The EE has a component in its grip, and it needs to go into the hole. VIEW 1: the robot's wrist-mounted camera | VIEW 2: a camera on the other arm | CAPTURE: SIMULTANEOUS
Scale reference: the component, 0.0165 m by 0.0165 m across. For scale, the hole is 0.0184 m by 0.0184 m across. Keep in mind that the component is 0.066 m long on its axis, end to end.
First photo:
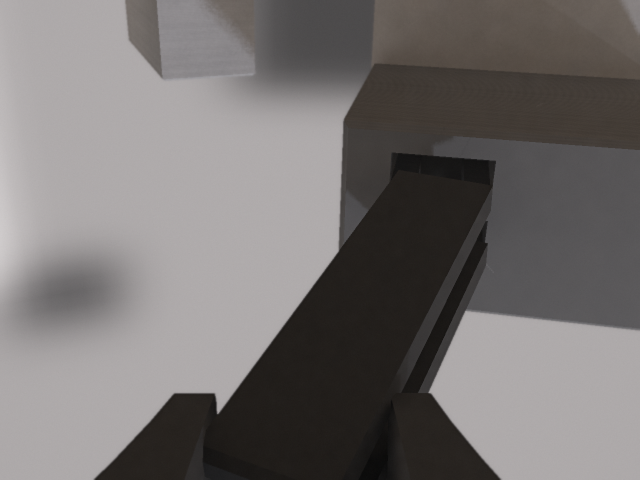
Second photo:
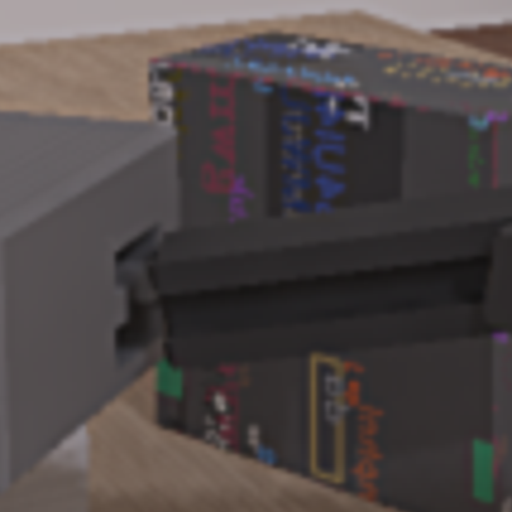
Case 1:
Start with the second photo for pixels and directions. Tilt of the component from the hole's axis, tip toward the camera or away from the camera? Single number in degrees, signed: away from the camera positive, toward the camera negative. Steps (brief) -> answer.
If it were straight, the component would be seen about 69° from end-on
It's seen about 80° from end-on
Its tail end leans 80 - 69 = 11° away from the camera, so its tip points toward the camera
Answer: -11
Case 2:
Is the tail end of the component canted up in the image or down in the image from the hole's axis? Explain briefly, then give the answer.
Tip at [162, 300]
30 mm back along its center line: [365, 275]
If it were straight, that would be at [360, 326]
The difference has a component of 51.0 px up in the image
At about 6.96 px/mm, that's 51.0 / 6.96 = 7.3 mm
Its tail end leans asin(7.3 / 30) = 14° that way, so its tip points down in the image
Answer: Up
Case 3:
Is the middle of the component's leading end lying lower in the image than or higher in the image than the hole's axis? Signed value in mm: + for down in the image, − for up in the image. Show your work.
Tip at [162, 300], hole at [138, 295]
Gap along the axis ≈ 4.4 mm
Pushed straight in, it lands at [135, 297]
Its miss has a component of 2.2 px down in the image
Scale that way ≈ 6.63 px/mm
Offset = 2.2 / 6.63 = 0.3 mm
Answer: 0.3
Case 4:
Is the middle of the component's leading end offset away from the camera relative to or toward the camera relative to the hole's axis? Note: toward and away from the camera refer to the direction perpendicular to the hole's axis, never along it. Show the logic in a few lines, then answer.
The second photo: tip at [162, 300], hole at [138, 295]
The first photo: tip at [444, 215], hole at [438, 204]
Let g be the gap along the axis, d the offset away from the second photo's camera, and s the offset downward in the second photo
s ≈ 0.3 mm
In the second photo it looks 3.6 mm out along the axis: 0.93 g + 0.36 d = 3.6
In the first photo it looks 1.3 mm across the axis (right is positive): -0.94 d + 0.34 s = 1.3
Solving: g = 4.4 mm, d = -1.3 mm
Answer: Toward
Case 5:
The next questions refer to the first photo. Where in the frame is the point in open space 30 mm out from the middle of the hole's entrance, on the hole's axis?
[431, 282]
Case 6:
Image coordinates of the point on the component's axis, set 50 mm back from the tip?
[327, 416]
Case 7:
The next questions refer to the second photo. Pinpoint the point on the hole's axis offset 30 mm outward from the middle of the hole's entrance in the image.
[332, 320]
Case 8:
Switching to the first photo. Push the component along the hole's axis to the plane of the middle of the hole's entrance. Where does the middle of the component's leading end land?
[445, 205]
